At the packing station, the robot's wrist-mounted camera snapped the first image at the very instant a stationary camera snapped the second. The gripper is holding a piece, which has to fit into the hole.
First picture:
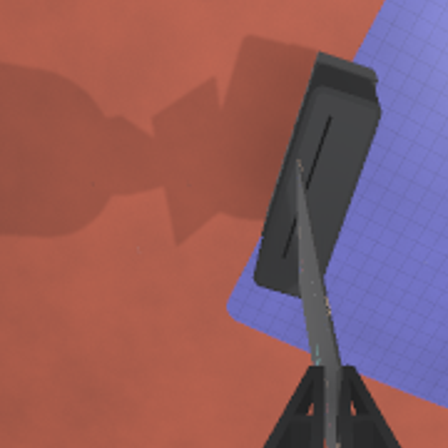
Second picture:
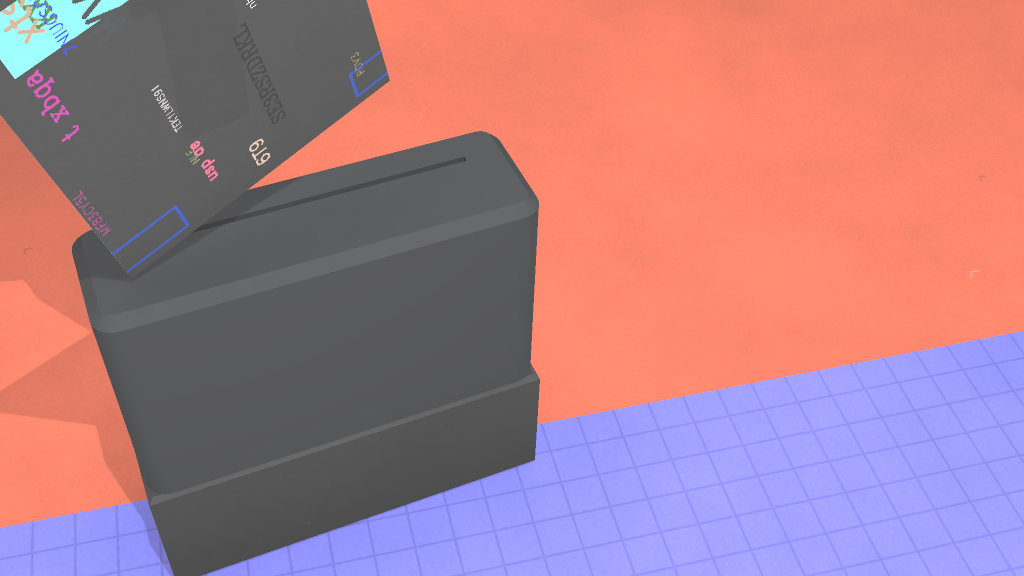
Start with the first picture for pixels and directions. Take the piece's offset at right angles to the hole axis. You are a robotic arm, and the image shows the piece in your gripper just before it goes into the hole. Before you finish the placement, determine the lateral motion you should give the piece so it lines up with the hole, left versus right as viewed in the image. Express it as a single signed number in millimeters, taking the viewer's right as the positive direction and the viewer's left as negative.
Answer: +1.0 mm
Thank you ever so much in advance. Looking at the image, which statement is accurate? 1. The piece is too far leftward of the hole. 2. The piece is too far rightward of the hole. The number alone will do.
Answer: 1
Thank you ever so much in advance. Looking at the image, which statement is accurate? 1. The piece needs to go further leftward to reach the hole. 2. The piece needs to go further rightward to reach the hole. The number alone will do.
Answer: 2
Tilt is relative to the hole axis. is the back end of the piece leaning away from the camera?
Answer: yes
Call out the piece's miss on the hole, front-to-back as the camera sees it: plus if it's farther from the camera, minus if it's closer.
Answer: +9.0 mm
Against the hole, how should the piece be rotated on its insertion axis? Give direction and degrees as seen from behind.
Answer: Clockwise 18°
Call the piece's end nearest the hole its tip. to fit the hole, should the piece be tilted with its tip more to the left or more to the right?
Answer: right
